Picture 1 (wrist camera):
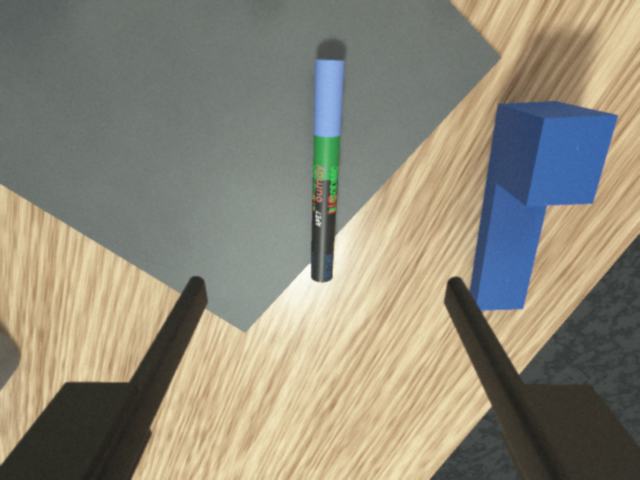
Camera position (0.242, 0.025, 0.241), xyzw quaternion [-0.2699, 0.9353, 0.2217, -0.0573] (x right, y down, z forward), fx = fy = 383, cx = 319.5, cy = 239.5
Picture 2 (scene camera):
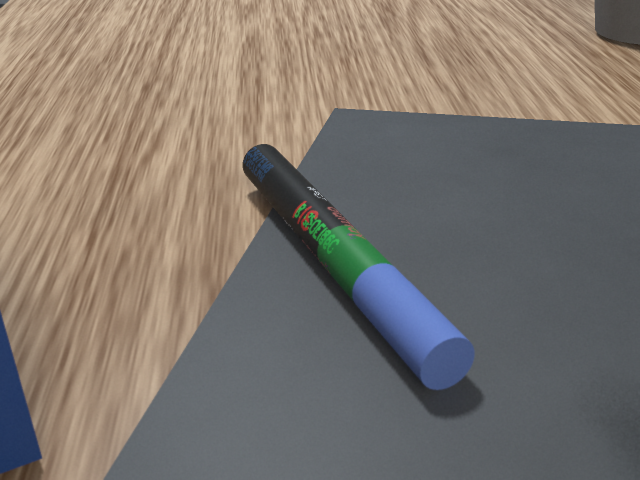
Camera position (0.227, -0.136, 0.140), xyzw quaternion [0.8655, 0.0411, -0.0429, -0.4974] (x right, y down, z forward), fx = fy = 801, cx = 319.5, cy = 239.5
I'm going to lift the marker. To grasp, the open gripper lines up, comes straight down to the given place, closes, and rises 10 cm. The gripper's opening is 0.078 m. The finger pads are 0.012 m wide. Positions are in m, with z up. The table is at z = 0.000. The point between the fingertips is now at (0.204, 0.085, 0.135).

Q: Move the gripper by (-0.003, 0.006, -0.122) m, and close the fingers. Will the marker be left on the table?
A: Yes

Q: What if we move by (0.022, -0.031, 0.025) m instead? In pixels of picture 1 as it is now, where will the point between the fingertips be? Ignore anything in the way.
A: (315, 211)

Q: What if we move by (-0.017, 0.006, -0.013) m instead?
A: (356, 301)
